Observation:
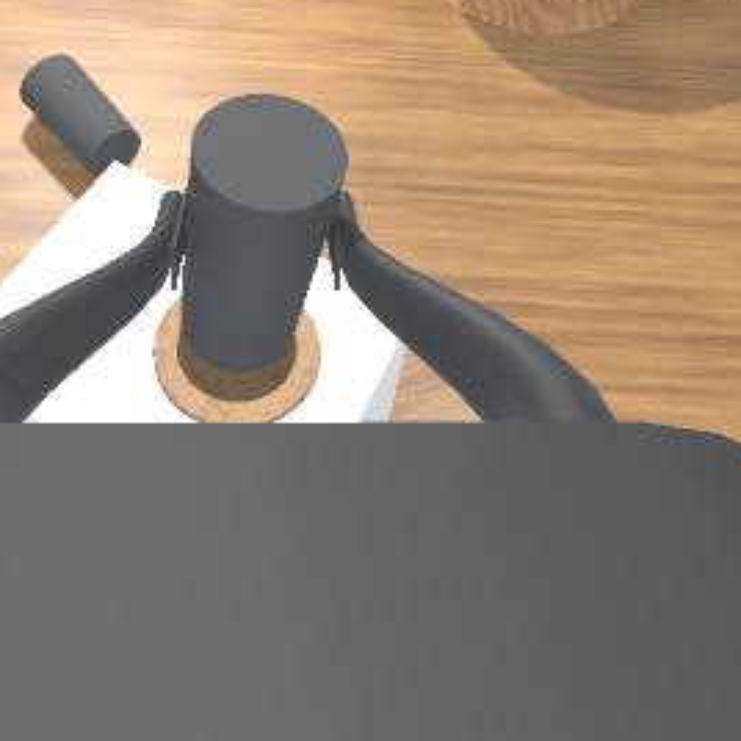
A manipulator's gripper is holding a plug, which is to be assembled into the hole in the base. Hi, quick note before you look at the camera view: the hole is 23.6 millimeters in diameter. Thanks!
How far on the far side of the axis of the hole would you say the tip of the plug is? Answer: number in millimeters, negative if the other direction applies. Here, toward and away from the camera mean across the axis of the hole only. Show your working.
Tip at [238, 320], hole at [237, 345]
Gap along the axis ≈ 15.4 mm
Pushed straight in, it lands at [235, 366]
Its miss has a component of 20.9 px toward the camera
Scale that way ≈ 4.66 px/mm
Offset = 20.9 / 4.66 = 4.5 mm
Answer: -4.5
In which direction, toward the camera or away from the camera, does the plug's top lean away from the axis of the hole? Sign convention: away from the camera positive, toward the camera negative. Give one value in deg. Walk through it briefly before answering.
If it were straight, the plug would be seen about 33° from end-on
It's seen about 34° from end-on
Its top leans 34 - 33 = 1° away from the camera, so its tip points toward the camera
Answer: 1
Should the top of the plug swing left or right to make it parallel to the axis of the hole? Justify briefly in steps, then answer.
Tip at [238, 320]
30 mm back along its center line: [257, 215]
If it were straight, that would be at [243, 214]
The difference has a component of 14.6 px right
At about 6.09 px/mm, that's 14.6 / 6.09 = 2.4 mm
Its top leans asin(2.4 / 30) = 5° that way, so its tip points left
Answer: left
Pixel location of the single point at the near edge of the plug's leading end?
[235, 372]
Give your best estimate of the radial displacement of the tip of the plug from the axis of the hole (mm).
4.5 mm
